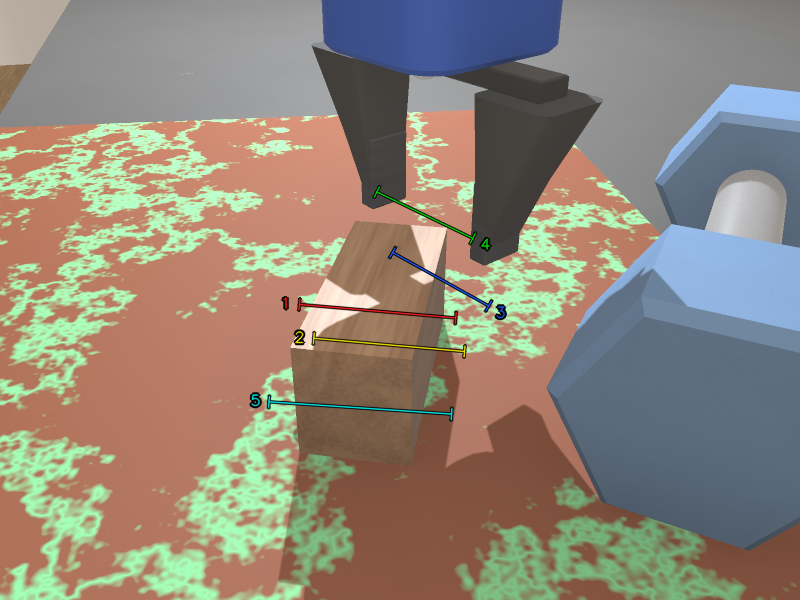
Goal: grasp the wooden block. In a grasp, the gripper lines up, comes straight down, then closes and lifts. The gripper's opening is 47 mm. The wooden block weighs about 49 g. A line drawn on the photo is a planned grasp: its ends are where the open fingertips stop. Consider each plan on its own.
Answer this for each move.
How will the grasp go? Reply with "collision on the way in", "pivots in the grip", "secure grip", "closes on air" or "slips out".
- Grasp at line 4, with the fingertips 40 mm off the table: closes on air
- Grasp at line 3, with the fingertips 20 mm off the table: slips out
